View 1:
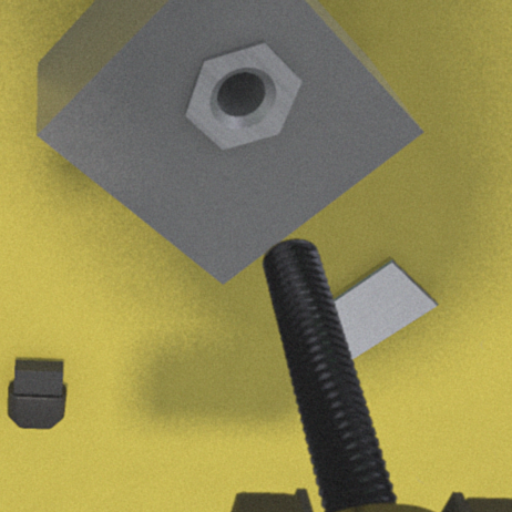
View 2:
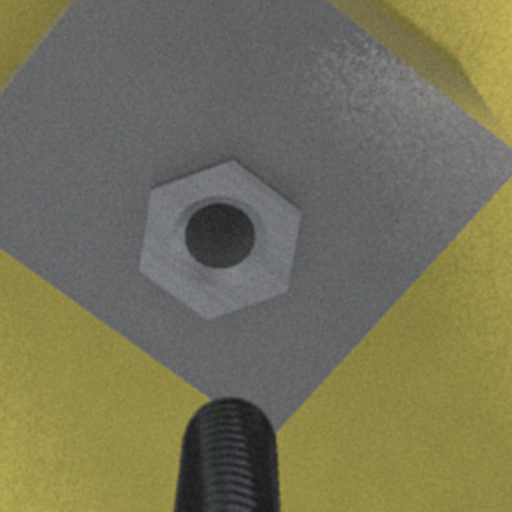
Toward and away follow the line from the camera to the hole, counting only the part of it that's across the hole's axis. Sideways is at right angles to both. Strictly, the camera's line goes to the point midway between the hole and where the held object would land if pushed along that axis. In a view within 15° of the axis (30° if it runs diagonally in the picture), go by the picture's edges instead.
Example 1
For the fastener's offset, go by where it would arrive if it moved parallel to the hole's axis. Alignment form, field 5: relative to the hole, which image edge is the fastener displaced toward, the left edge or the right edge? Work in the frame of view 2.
Right edge
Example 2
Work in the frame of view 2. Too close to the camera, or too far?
Too close.
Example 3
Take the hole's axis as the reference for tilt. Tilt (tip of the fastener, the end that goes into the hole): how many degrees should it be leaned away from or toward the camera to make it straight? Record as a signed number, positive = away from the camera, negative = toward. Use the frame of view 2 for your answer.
-8°
